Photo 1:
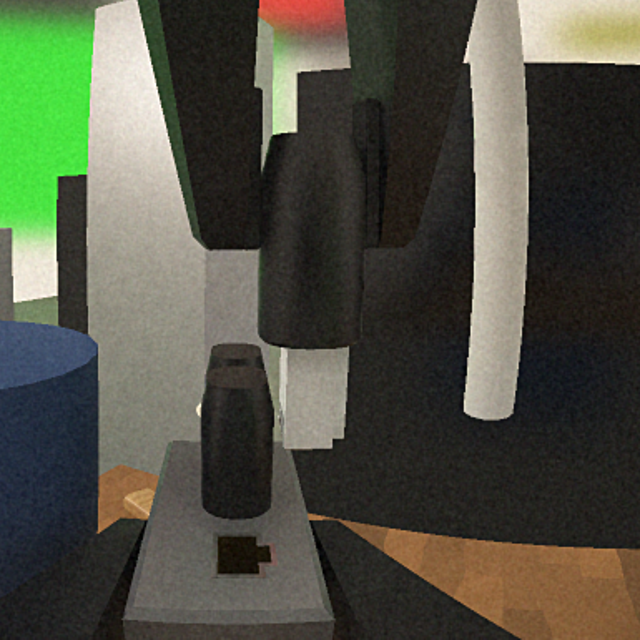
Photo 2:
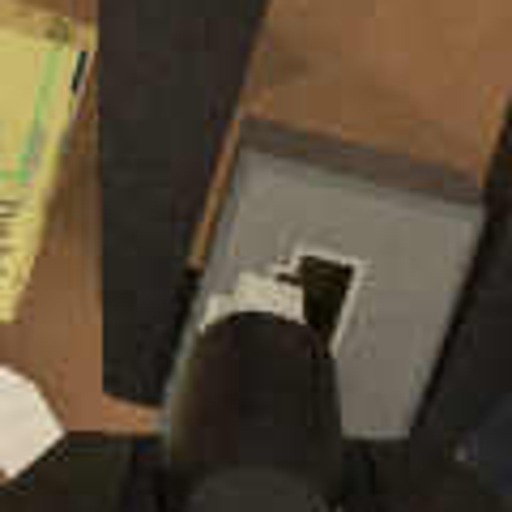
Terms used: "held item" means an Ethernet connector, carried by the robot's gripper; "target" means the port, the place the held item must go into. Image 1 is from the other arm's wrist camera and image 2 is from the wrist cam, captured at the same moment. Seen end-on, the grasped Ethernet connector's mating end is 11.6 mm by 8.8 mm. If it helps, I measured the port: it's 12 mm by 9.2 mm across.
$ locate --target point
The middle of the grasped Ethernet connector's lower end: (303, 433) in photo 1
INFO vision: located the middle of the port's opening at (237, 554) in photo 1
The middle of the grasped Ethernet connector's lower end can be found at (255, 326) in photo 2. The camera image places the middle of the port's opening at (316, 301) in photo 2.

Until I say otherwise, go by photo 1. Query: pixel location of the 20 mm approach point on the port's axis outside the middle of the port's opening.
(238, 455)

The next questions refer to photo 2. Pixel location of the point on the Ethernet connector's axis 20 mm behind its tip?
(253, 413)

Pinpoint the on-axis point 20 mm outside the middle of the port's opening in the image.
(321, 371)

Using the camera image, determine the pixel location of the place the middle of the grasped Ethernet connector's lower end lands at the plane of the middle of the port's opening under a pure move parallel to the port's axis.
(258, 237)

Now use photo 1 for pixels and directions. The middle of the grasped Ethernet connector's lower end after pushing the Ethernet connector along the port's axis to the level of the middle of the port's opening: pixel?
(295, 575)

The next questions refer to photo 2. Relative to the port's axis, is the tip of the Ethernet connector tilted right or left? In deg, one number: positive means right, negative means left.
0

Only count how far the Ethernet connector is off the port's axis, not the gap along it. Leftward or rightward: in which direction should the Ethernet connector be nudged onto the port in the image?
Rightward

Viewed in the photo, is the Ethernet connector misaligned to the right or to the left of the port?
Left

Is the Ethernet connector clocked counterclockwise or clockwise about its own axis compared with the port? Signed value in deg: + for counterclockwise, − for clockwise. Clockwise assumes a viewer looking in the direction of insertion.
-1

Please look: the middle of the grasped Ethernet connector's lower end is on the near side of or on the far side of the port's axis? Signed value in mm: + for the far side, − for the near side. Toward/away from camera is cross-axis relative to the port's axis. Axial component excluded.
-9

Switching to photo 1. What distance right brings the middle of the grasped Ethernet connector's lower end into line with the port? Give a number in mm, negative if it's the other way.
-10

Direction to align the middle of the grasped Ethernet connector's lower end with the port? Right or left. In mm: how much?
Left, 10 mm
